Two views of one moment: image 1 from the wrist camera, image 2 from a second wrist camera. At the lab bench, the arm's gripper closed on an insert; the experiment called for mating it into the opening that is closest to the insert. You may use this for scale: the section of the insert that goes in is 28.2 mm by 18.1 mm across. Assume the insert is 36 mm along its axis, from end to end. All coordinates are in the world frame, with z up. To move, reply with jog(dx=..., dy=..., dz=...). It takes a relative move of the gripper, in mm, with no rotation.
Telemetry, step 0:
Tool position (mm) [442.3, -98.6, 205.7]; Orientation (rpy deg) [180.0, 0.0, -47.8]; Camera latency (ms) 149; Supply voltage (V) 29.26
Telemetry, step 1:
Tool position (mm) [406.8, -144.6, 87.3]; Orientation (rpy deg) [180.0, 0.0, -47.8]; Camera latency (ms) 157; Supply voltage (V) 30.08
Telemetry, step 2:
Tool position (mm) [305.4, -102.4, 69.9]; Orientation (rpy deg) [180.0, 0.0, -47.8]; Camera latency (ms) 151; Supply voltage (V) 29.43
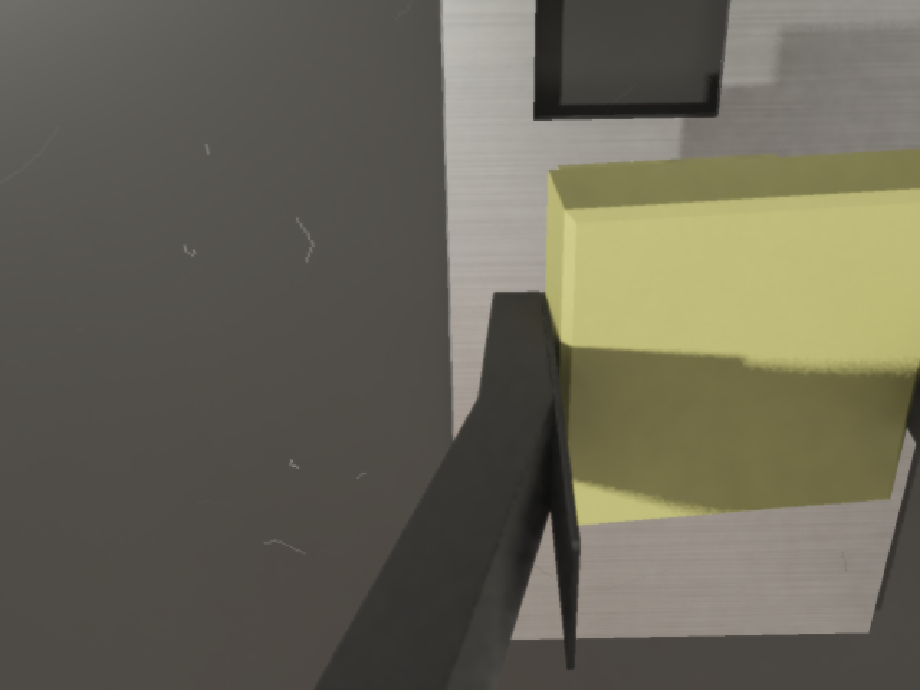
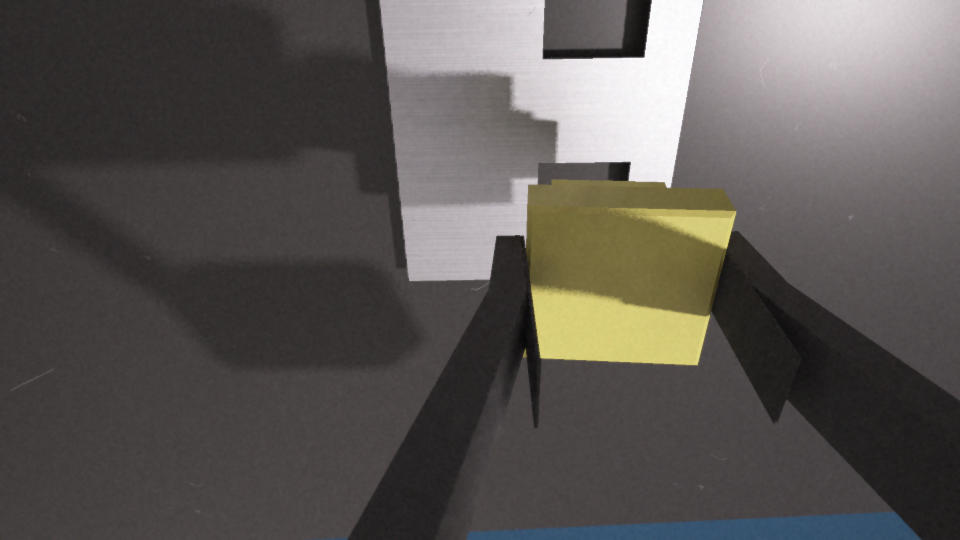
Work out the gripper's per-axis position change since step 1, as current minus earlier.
[-101.4, 42.2, -17.4]
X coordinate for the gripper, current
305.4 mm
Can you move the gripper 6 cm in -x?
jog(dx=-60.0, dy=0.0, dz=0.0)
